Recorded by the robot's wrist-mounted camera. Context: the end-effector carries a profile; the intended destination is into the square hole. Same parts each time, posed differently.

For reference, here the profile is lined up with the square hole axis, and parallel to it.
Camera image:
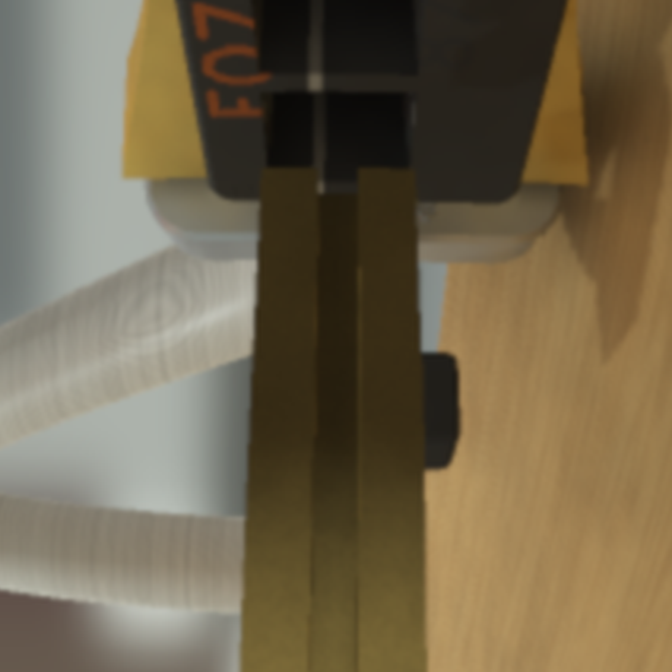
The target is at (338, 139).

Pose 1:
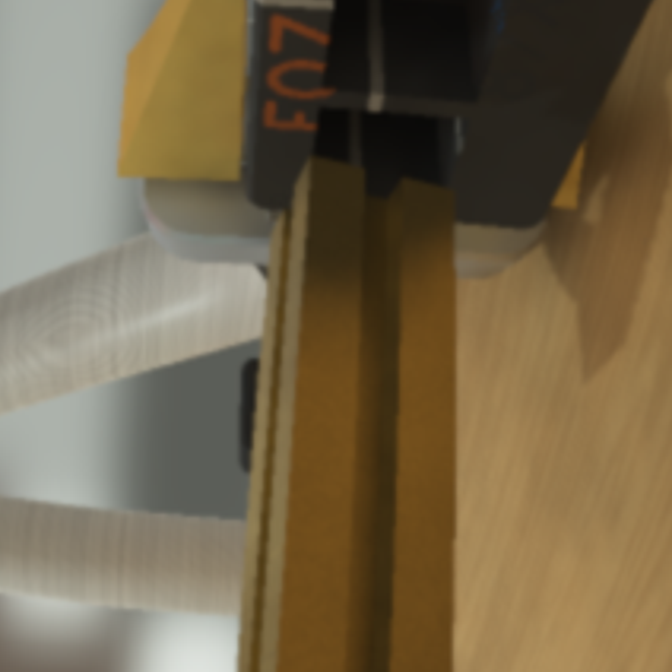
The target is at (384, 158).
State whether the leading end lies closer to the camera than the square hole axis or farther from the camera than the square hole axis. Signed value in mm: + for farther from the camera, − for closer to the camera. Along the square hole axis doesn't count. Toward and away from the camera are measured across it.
-3.3

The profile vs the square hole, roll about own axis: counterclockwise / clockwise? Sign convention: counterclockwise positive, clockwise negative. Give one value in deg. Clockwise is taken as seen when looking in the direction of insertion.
-12
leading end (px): (358, 212)
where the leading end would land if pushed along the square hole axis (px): (358, 144)

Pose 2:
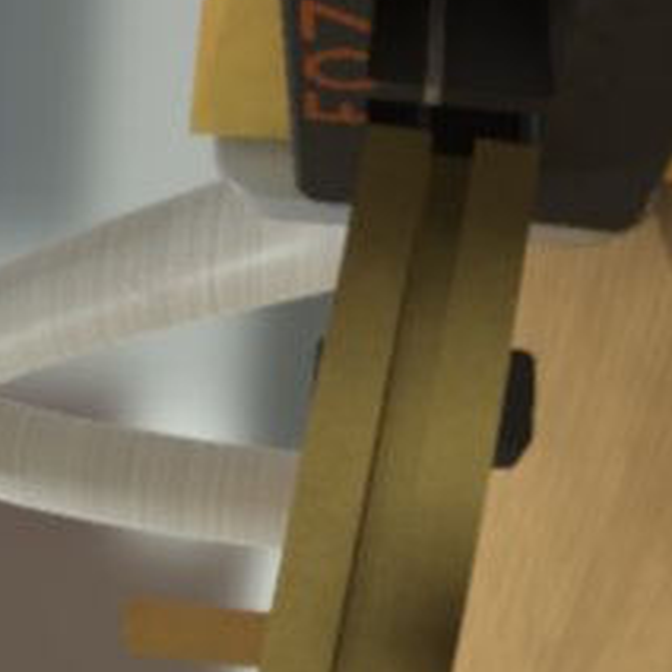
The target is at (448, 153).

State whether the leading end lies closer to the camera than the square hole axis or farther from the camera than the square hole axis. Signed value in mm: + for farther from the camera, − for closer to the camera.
-2.1

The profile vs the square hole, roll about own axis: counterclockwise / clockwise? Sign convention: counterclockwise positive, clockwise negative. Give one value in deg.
6
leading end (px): (454, 172)
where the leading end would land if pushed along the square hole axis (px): (455, 145)

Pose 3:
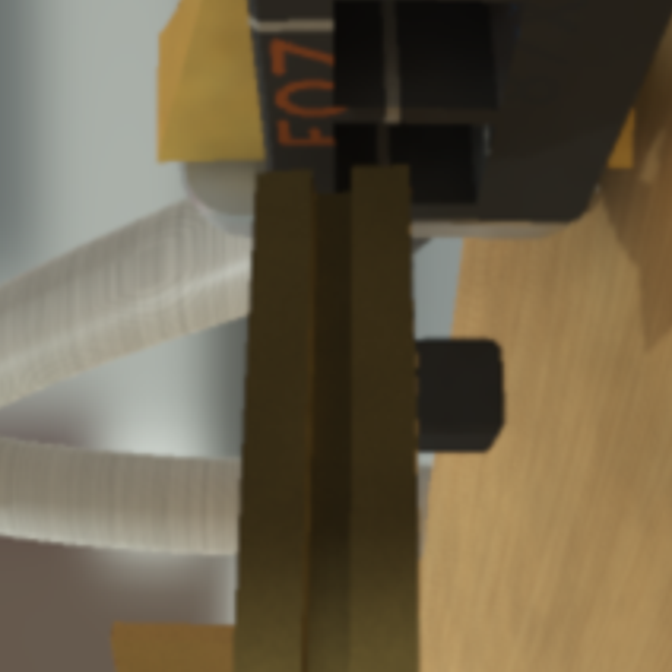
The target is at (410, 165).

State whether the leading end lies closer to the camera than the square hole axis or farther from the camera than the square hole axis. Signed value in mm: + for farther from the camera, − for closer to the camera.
0.7

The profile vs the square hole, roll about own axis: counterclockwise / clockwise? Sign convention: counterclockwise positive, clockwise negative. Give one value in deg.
5
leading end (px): (338, 211)
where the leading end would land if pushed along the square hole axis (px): (338, 169)

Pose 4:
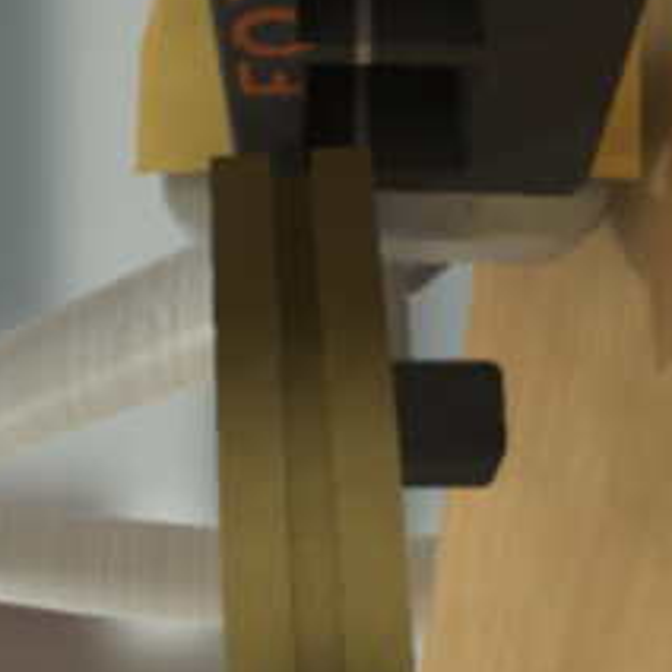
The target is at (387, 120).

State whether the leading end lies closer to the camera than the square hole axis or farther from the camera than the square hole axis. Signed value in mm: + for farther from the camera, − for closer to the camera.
10.2

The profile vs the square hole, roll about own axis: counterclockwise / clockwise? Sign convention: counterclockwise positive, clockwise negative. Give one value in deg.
-1
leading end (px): (292, 191)
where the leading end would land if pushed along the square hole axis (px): (293, 168)
